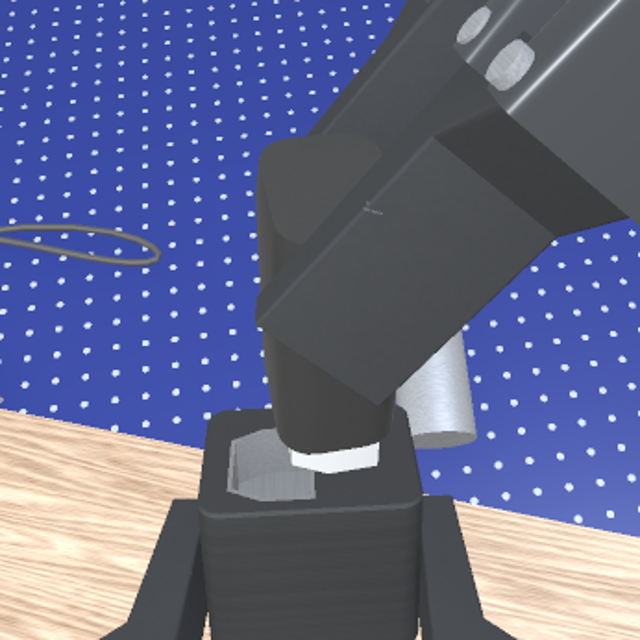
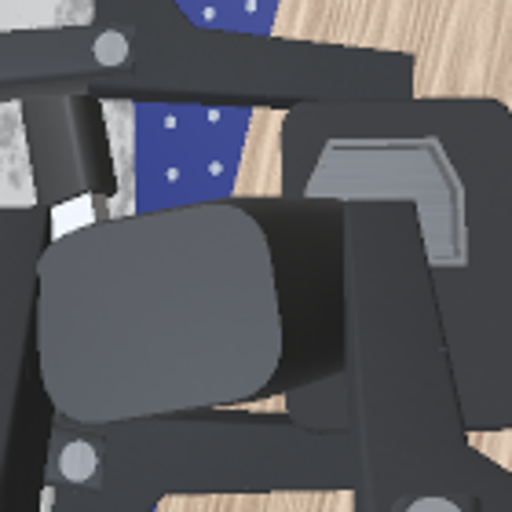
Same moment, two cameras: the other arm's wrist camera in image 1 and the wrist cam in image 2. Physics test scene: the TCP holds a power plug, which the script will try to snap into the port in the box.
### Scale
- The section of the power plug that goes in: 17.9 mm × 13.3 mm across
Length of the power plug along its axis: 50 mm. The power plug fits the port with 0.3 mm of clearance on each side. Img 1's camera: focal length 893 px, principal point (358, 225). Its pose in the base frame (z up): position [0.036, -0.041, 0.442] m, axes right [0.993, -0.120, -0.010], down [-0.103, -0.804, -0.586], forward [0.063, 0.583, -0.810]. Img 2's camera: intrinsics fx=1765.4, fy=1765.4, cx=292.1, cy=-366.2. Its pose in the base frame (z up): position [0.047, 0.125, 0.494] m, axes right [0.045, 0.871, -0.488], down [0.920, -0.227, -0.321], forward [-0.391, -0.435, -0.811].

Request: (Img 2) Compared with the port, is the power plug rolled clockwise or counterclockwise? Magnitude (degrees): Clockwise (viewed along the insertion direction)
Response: 9° counterclockwise

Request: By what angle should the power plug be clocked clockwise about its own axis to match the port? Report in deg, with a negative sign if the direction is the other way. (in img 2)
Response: 9
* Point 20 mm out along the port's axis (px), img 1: (266, 371)
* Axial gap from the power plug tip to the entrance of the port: 16 mm
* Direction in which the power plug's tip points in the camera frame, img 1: [-0.03, 0.77, 0.64]

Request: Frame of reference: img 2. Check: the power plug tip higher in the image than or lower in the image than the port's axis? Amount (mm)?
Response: 10 mm lower

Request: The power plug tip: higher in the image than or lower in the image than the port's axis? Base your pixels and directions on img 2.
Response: Lower

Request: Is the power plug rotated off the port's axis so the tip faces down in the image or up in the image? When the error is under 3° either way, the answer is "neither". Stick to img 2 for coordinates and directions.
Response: neither
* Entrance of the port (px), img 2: (384, 202)
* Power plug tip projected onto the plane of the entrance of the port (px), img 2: (298, 286)
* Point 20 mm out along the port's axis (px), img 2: (393, 197)
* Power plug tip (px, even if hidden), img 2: (299, 288)
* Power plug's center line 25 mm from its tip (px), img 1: (327, 322)
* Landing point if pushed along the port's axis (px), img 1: (327, 502)
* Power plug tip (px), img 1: (325, 427)
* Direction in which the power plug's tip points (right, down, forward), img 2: [0.26, 0.30, 0.92]
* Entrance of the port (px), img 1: (271, 462)
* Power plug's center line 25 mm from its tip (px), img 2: (236, 298)

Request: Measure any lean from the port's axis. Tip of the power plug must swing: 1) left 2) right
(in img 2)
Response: 1

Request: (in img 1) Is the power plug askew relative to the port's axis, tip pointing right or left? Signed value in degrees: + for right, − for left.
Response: -1

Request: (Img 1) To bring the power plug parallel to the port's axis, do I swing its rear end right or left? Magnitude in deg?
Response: 1° left

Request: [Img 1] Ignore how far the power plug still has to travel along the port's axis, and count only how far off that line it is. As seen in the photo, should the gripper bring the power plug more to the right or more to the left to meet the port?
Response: It should bring it more to the left.

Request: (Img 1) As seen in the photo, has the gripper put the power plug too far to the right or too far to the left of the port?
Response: It has put it too far to the right.
